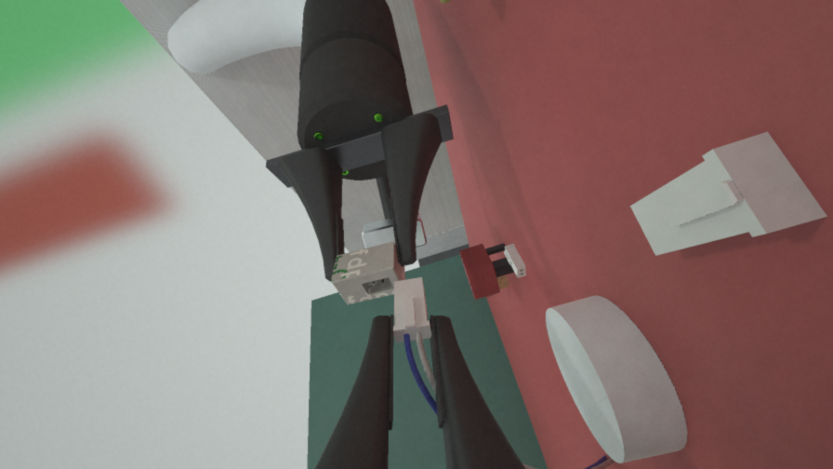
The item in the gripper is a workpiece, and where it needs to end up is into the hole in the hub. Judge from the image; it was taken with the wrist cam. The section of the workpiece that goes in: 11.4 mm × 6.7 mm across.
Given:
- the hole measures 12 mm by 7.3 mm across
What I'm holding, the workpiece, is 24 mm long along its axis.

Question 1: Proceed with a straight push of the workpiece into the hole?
Not yet. Tilt the workpiece's rear end 3° away from the camera, pivoting on its tip. Twist it 7° counterclockwise, as seen from its rear end. Shift the workpiece 13.0 mm left and 3.7 mm away from the camera. Then guide it straight in.
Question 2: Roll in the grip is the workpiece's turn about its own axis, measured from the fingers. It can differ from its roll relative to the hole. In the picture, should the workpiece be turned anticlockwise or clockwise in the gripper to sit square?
clockwise
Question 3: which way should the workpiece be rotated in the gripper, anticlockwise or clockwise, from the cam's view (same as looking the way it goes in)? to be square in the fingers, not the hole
clockwise
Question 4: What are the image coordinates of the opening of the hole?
[378, 286]
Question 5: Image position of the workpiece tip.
[409, 284]
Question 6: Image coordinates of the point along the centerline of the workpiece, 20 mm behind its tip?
[412, 325]
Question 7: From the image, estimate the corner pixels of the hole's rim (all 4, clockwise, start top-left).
[361, 283], [388, 277], [394, 288], [367, 294]
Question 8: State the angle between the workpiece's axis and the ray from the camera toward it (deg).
46°
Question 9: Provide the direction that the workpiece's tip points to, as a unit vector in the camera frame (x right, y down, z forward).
[-0.07, -0.59, 0.81]
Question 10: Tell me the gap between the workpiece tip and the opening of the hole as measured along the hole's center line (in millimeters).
2.4 mm
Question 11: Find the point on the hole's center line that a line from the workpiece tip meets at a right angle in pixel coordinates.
[377, 290]
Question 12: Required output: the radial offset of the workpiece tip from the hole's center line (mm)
13.5 mm
